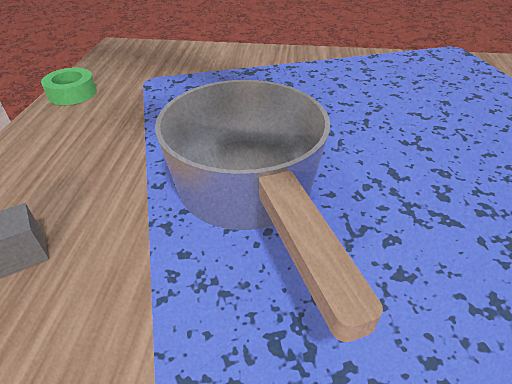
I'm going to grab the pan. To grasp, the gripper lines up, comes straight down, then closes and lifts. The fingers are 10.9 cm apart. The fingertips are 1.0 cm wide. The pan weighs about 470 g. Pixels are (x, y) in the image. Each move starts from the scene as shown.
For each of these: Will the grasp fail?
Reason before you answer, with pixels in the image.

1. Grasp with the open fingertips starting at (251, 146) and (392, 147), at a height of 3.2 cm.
Way in: clear.
The fingers overlap it by 2.7 cm from their tips.
Width at the pads: 0.5 cm
Once gripped, the pads press on it about 5° from head-on.
Weight: about 470 g
Center of mass: (246, 163), 5.7 cm horizontally from the middle of where it's gripped
The pads can hold that.
Answer: No

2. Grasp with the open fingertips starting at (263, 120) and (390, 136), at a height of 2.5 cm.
Way in: a finger hits the pan at (265, 82).
Answer: Yes

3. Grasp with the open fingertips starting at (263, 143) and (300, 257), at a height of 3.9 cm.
Way in: a finger hits the pan at (317, 246).
Answer: Yes
